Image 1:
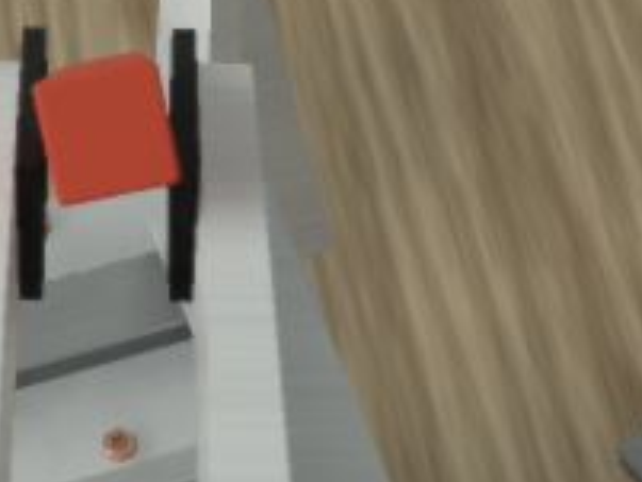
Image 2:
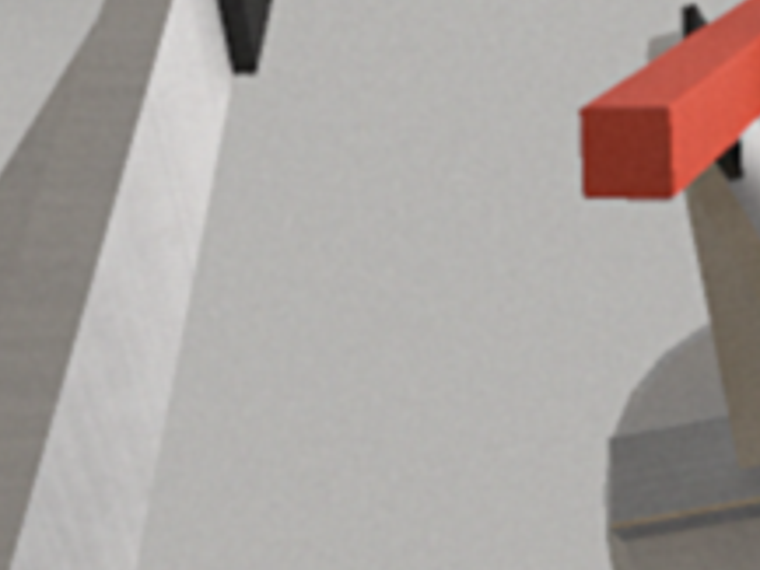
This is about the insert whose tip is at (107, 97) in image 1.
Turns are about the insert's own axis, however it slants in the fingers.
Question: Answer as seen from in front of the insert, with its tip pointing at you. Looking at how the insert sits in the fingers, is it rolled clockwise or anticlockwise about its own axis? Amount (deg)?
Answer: Clockwise, 12°
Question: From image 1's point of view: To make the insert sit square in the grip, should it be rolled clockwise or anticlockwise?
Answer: Clockwise
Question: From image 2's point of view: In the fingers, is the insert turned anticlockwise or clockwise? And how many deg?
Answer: Clockwise, 12°
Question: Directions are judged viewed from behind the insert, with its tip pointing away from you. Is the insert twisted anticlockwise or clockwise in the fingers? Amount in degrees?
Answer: Anticlockwise, 12°
